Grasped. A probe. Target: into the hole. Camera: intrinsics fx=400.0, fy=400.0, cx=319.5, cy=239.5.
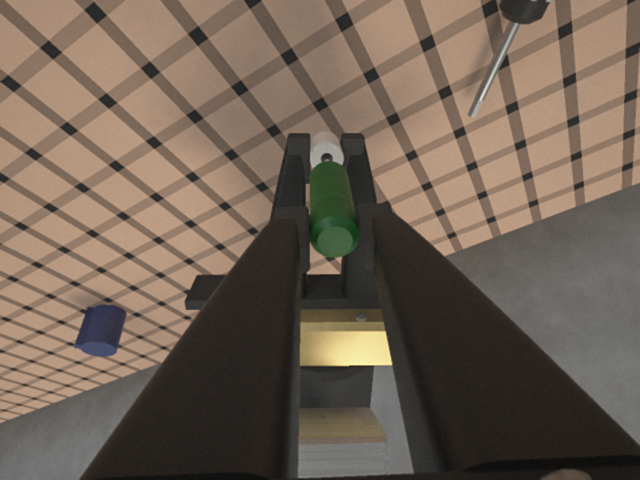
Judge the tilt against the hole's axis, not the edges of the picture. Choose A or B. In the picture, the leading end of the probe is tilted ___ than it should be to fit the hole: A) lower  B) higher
B
